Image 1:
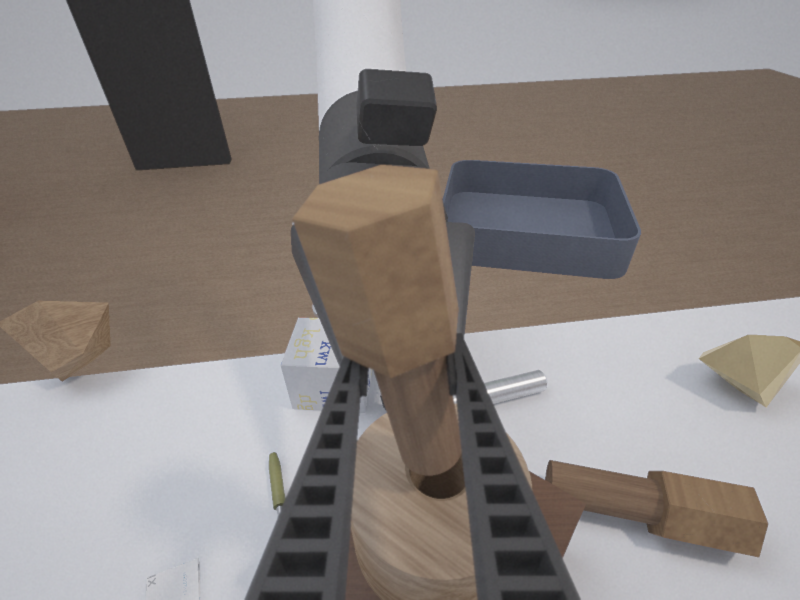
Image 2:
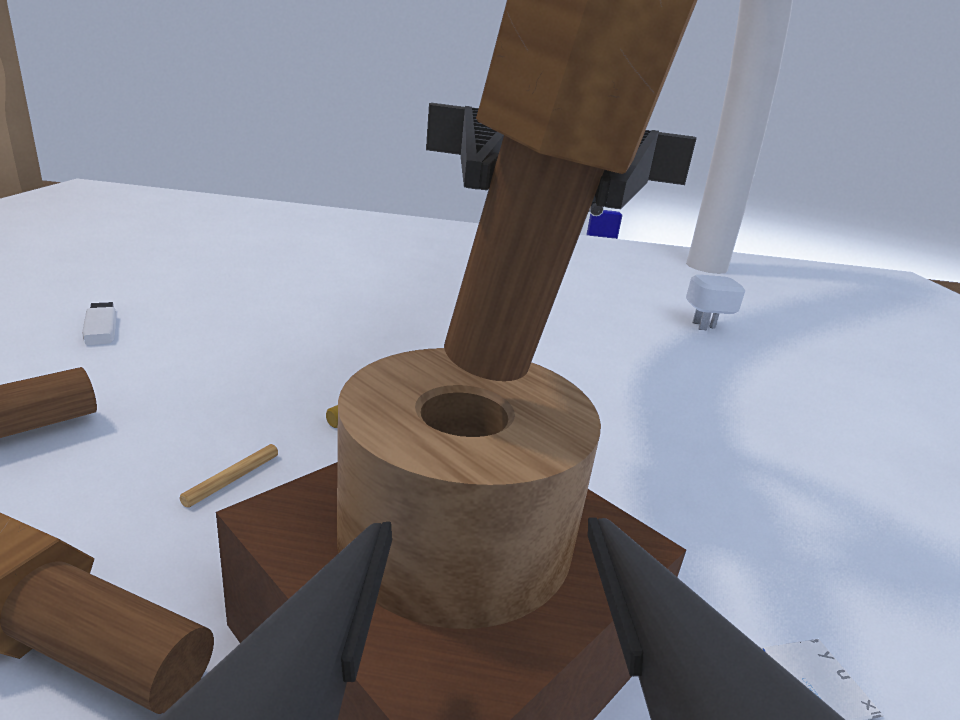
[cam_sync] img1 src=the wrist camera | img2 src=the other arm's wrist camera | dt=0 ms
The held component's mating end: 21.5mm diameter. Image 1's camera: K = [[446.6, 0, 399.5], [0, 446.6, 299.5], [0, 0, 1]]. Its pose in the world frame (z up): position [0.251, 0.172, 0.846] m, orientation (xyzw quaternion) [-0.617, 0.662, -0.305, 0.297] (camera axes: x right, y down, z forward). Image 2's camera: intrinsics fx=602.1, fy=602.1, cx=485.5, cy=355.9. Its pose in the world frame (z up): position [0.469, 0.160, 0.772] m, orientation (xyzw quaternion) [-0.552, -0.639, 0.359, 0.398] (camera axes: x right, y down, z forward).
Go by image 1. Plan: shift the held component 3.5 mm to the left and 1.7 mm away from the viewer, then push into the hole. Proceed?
No. That move goes the wrong way. Tilt the held component's top 11° to the right and 3° toward the viewer, pivoting on its tip. Move the held component 3.5 mm to the right and 1.7 mm away from the viewer. Then push it straight in.
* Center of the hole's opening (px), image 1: [439, 467]
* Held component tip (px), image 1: [430, 447]
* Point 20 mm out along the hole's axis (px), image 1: [441, 435]
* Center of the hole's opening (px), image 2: [465, 409]
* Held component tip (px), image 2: [486, 355]
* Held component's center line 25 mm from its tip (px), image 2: [517, 262]
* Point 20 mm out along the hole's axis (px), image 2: [473, 337]
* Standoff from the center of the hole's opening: 15.3 mm
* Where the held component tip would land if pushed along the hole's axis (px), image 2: [480, 409]
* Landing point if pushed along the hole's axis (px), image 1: [429, 470]
